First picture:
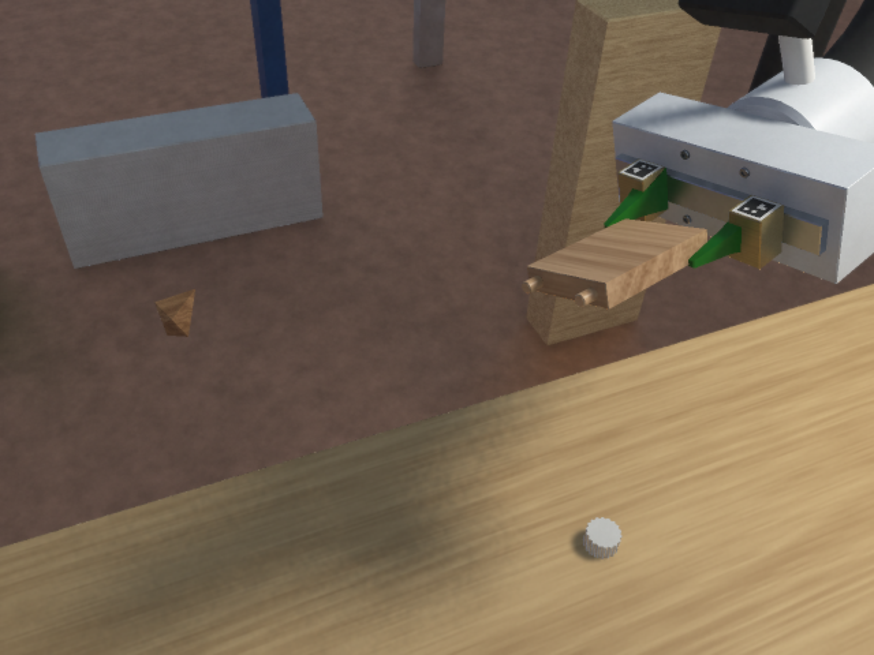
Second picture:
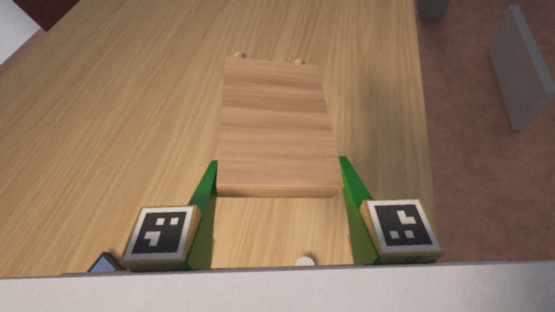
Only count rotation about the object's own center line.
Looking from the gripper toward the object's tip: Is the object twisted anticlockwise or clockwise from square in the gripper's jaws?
clockwise
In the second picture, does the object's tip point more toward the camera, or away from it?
away
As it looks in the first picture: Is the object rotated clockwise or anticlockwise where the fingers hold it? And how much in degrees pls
12 deg anticlockwise
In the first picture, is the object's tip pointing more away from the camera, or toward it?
toward
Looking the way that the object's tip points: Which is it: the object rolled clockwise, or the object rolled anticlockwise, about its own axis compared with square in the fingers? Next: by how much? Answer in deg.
12 deg clockwise
